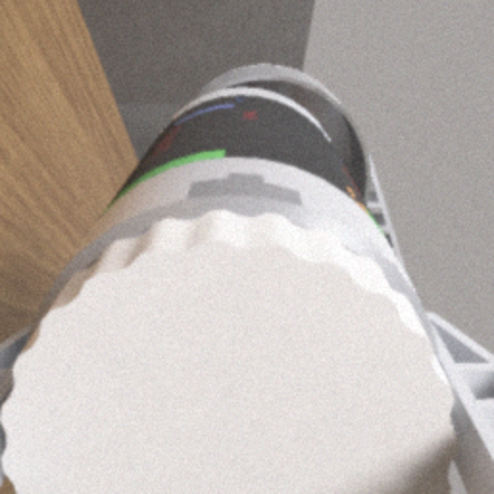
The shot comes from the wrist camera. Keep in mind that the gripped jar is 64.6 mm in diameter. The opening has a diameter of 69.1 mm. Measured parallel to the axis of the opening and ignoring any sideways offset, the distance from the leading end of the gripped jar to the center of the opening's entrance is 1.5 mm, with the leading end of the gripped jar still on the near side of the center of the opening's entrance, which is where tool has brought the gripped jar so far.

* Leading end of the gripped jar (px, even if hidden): (243, 181)
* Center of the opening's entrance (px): (265, 180)
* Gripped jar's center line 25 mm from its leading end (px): (242, 203)
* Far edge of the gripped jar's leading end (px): (244, 264)
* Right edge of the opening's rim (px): (366, 179)
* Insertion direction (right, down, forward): [0.01, -0.26, 0.96]
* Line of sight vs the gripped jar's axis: 15.2 degrees
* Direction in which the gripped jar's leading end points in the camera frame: [0.01, -0.26, 0.96]
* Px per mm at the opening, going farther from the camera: 2.8
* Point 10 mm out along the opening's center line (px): (266, 188)
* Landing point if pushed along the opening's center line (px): (243, 180)
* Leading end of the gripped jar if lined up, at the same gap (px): (265, 181)
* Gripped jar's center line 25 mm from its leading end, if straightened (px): (242, 203)

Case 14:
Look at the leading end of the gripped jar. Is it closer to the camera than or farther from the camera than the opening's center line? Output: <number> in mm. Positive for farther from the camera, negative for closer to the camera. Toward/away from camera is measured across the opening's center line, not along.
-0.1
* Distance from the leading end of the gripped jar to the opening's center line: 7.8 mm
